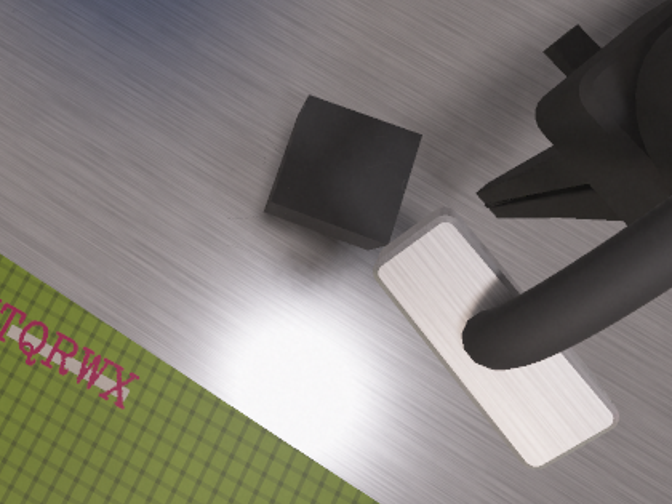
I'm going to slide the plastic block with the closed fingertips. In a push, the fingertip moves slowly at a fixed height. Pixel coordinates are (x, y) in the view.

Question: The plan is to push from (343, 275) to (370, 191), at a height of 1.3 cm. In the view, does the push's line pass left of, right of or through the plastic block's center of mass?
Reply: Right of it

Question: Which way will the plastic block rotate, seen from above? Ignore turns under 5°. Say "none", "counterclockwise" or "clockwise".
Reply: counterclockwise
